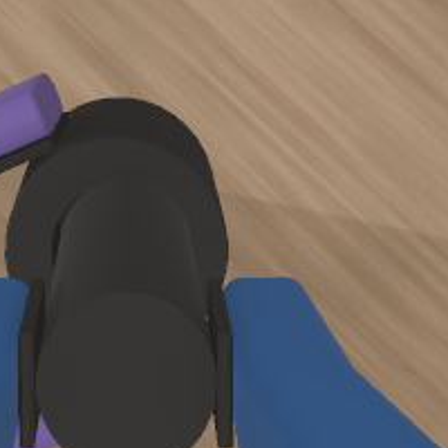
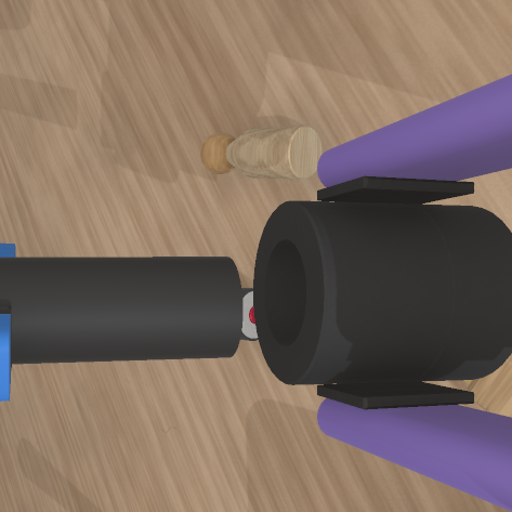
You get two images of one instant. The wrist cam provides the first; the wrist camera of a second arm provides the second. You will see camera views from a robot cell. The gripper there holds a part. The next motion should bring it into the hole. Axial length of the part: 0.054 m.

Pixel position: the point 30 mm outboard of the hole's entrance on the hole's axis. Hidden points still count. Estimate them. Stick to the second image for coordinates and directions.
[114, 292]

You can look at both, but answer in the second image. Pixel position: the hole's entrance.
[283, 292]

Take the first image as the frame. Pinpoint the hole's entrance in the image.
[116, 250]

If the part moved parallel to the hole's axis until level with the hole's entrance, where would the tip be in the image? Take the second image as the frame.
[278, 306]

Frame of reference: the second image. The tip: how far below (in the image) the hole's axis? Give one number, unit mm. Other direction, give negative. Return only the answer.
+2

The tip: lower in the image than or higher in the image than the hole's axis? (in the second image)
Lower

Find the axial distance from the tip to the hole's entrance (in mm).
10 mm

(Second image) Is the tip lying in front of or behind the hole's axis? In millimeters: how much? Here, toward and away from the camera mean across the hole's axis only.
Behind, 3 mm

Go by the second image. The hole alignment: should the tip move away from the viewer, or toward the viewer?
Toward

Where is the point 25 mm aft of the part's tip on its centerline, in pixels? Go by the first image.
[125, 298]

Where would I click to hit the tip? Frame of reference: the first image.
[125, 244]

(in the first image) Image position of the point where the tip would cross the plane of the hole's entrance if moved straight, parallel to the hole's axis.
[125, 226]

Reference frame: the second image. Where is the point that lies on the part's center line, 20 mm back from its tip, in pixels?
[114, 308]

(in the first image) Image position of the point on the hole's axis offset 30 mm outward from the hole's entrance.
[113, 317]

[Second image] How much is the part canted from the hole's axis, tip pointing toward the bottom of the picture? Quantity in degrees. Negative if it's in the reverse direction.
-1

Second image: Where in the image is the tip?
[227, 307]
